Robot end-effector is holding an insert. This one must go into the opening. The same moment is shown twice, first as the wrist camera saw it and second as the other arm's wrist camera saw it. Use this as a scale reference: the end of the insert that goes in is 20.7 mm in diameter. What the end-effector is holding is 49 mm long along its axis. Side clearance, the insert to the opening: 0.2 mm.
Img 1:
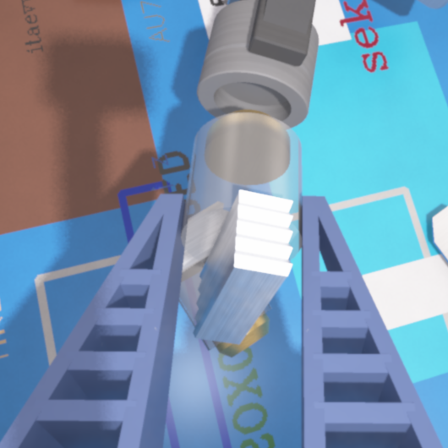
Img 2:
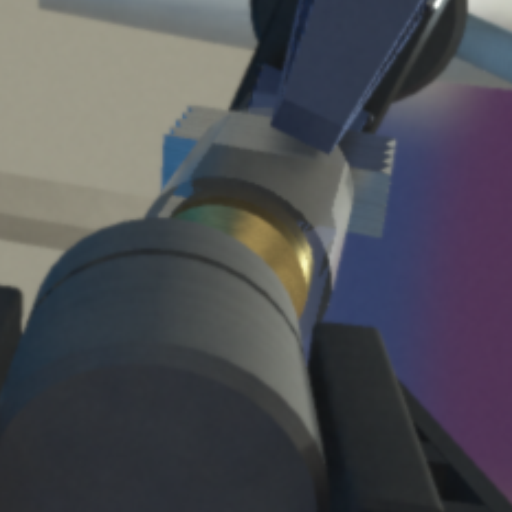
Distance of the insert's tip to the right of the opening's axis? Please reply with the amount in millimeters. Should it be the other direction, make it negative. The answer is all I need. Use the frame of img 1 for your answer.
0.5
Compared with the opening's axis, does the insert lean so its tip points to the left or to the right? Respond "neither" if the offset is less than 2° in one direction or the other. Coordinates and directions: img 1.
Left
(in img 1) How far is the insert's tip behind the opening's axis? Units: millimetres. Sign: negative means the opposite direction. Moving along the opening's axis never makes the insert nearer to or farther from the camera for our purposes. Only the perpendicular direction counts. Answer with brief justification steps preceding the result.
Img 1: tip at [249, 130], opening at [252, 104]
Img 2: tip at [218, 294], opening at [163, 339]
Let g be the gap along the axis, d the offset away from img 1's camera, and s the offset to the right in img 1
s ≈ 0.5 mm
In img 1 it looks 6.6 mm out along the axis: 0.86 g + 0.51 d = 6.6
In img 2 it looks 6.4 mm across the axis (right is positive): -0.99 d + 0.14 s = 6.4
Solving: g = 11.5 mm, d = -6.4 mm
=> -6.4
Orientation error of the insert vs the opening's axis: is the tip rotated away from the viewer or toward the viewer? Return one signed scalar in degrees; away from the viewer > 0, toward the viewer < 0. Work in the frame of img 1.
14
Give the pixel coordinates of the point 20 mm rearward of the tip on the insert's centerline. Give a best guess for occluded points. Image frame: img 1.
[244, 195]
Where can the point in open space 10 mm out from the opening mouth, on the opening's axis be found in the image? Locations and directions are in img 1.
[246, 137]
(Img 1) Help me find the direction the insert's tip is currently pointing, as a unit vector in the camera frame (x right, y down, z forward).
[0.00, -0.79, 0.62]
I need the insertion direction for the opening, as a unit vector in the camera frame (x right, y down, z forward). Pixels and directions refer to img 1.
[0.14, -0.90, 0.41]
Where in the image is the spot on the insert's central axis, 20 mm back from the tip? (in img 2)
[252, 220]
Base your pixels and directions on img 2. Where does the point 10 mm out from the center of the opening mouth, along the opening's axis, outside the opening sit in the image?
[167, 291]
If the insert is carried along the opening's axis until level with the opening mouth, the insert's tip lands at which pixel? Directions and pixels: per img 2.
[219, 348]
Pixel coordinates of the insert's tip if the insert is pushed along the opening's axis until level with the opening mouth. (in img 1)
[256, 92]
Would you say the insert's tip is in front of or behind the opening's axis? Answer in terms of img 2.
Behind
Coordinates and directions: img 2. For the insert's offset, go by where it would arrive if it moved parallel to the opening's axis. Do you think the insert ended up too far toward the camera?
No
